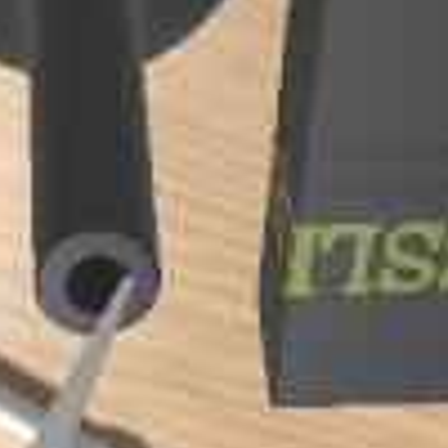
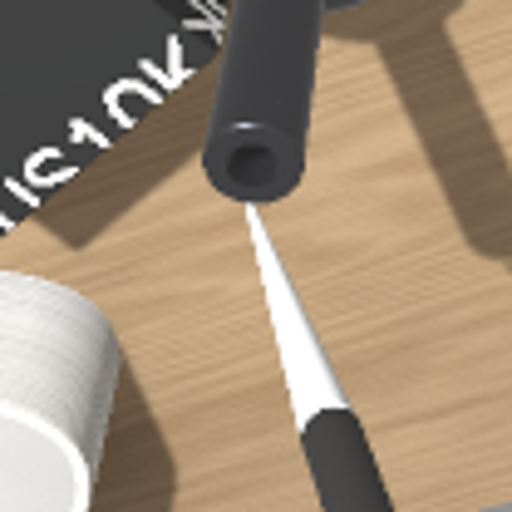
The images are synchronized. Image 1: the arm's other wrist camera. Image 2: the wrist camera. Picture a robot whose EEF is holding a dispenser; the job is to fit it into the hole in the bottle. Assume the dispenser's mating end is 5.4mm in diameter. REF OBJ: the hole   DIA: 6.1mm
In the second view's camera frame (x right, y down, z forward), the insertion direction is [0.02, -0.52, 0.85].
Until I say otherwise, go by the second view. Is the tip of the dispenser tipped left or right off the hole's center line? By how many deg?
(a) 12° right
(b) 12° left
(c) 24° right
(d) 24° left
b
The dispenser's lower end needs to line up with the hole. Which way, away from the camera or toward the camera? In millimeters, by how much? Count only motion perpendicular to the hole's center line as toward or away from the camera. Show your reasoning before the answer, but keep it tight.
The second view: tip at (250, 207), hole at (252, 166)
The first view: tip at (128, 282), hole at (97, 285)
Let g be the gap along the axis, d the offset away from the second view's camera, and s the offset to the right in the second view
s ≈ 0.5 mm
In the second view it looks 4.7 mm out along the axis: 0.61 g + 0.79 d = 4.7
In the first view it looks 0.0 mm out along the axis: 0.61 g - 0.43 d - 0.67 s = 0.0
Solving: g = 3.1 mm, d = 3.6 mm
Answer: Toward, 3.6 mm
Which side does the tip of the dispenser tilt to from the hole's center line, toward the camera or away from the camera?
Away
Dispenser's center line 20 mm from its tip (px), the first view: (58, 429)
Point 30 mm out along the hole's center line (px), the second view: (224, 345)
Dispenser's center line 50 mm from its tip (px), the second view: (333, 439)
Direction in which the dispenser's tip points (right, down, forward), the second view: [-0.23, -0.30, 0.93]
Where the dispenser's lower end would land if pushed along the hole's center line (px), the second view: (253, 191)
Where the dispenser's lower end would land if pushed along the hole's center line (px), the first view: (126, 260)
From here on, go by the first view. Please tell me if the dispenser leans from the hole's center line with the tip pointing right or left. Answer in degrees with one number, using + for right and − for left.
19
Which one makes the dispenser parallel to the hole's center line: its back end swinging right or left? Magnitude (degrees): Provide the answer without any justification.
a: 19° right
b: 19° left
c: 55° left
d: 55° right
a
